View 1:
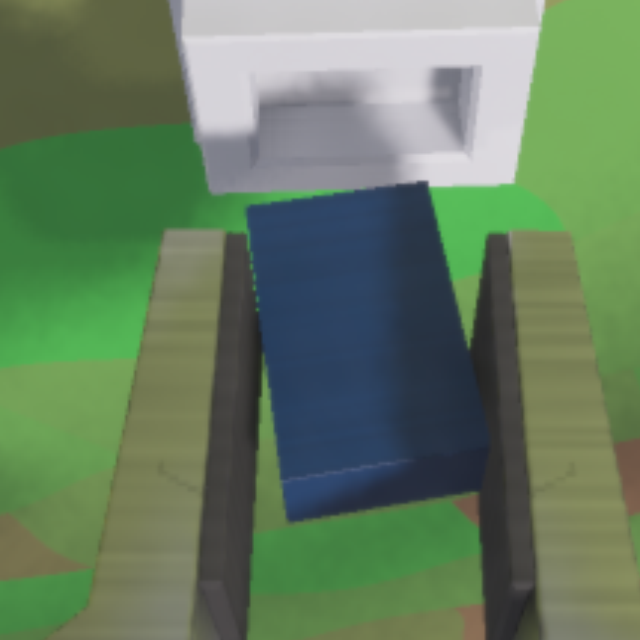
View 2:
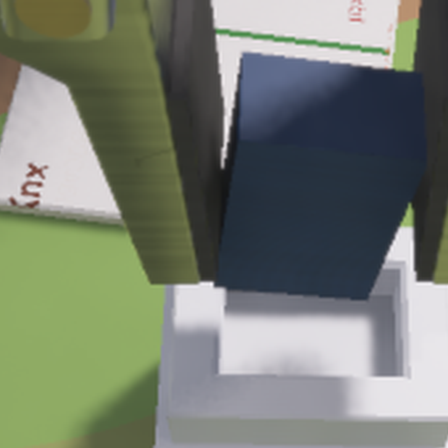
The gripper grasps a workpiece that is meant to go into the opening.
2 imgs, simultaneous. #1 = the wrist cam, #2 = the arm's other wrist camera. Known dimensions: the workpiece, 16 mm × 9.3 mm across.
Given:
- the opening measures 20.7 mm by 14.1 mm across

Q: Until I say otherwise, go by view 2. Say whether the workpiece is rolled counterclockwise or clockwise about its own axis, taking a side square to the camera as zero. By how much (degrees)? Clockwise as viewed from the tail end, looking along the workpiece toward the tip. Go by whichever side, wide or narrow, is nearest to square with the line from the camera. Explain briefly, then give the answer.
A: Across its tip, its midline runs from [214, 249] to [366, 262]
Square to the camera, that would run from [217, 234] to [364, 277]
So it's rolled about 13° counterclockwise
So: counterclockwise, 13°
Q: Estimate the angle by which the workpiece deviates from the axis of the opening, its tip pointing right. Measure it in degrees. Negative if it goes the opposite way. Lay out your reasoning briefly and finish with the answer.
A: Tip at [291, 256]
20 mm back along its center line: [325, 138]
If it were straight, that would be at [295, 136]
The difference has a component of 29.6 px right
At about 11.42 px/mm, that's 29.6 / 11.42 = 2.6 mm
Its tail end leans asin(2.6 / 20) = 7° that way, so its tip points left
So: -7
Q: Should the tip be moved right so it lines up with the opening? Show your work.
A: Tip at [291, 256], opening at [311, 316]
Gap along the axis ≈ 11.8 mm
Pushed straight in, it lands at [289, 310]
Its miss has a component of 23.0 px left
Scale that way ≈ 8.77 px/mm
Offset = 23.0 / 8.77 = 2.6 mm
So: yes
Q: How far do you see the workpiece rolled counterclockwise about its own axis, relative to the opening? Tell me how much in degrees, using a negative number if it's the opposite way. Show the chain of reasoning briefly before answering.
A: Across its tip, its midline runs from [214, 249] to [366, 262]
Matched to the opening, that would run from [214, 249] to [366, 262]
So it's rolled about 0°
So: 0
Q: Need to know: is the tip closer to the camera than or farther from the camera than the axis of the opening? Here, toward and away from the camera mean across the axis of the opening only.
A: farther
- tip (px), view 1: [337, 220]
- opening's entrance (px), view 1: [361, 119]
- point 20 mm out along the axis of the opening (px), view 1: [370, 305]
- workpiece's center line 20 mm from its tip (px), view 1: [376, 431]
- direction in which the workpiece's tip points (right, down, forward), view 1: [-0.17, -0.78, 0.61]
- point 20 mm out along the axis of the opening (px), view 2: [319, 219]
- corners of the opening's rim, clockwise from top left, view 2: [222, 261], [400, 265], [404, 374], [218, 371]
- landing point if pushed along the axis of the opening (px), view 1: [334, 115]
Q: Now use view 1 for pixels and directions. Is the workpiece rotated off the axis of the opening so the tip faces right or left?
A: left
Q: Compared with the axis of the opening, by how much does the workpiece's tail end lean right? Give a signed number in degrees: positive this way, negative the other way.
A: 7
